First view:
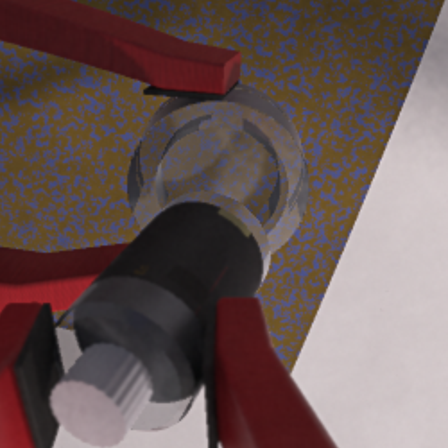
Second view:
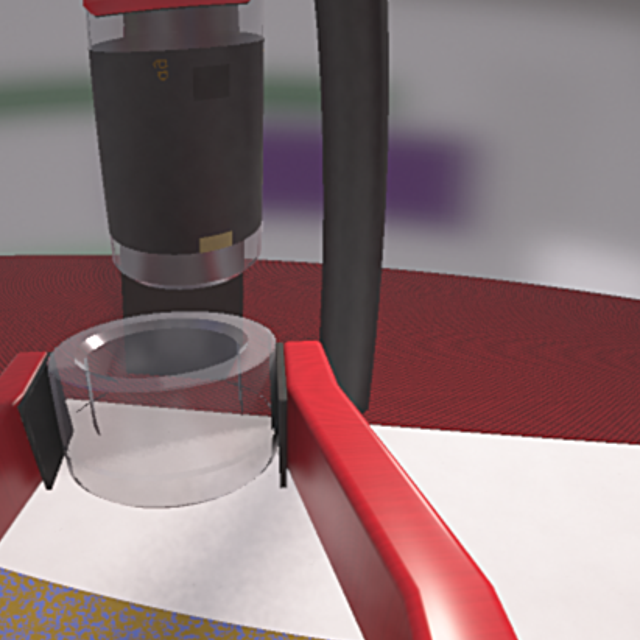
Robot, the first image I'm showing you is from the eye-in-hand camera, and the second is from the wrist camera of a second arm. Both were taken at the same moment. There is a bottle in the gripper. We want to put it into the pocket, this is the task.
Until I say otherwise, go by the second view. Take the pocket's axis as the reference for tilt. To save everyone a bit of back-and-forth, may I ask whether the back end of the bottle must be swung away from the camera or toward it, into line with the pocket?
Away
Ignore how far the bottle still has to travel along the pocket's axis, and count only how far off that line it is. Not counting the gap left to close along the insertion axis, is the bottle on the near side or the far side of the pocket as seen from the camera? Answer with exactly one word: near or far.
near
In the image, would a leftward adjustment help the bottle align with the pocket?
Yes
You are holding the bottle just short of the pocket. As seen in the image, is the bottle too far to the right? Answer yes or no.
Yes
